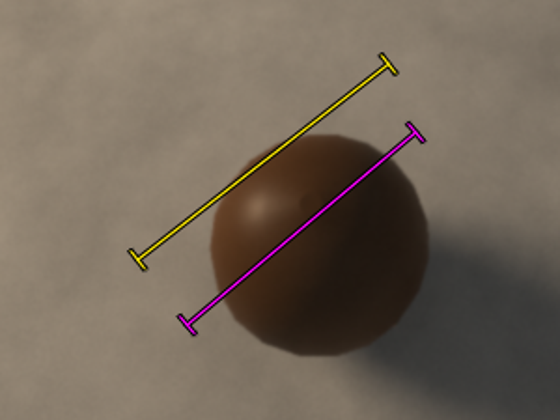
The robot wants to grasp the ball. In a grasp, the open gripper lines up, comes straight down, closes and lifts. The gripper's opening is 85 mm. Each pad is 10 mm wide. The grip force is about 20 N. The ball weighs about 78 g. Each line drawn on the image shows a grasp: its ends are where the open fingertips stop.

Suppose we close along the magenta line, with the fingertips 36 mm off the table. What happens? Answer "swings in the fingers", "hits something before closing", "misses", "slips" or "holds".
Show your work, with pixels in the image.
Open fingertips: (187, 325) and (415, 132)
Way in: clear.
The fingers overlap it by 27 mm from their tips.
Width at the pads: 61 mm
Once gripped, the pads press on it about 10° from head-on.
Weight: about 78 g
Center of mass: (321, 241), 6 mm horizontally from the middle of where it's gripped
The pads can hold that.
Answer: holds
